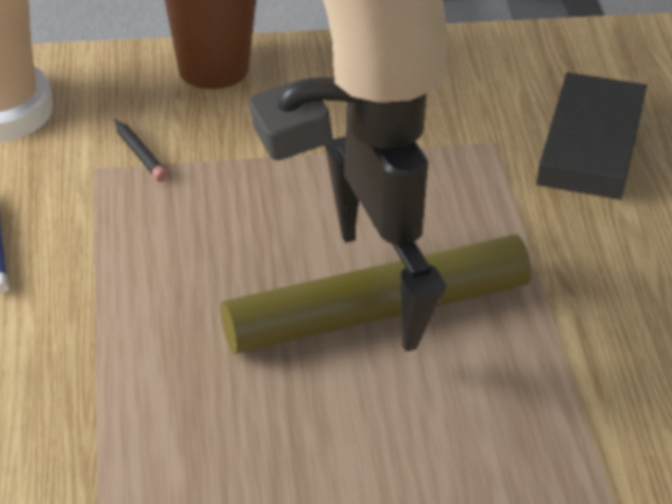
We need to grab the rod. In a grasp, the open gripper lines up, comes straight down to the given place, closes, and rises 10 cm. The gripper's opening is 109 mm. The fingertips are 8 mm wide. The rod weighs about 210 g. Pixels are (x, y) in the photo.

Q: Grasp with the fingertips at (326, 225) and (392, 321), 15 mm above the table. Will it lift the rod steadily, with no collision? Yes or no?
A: Yes
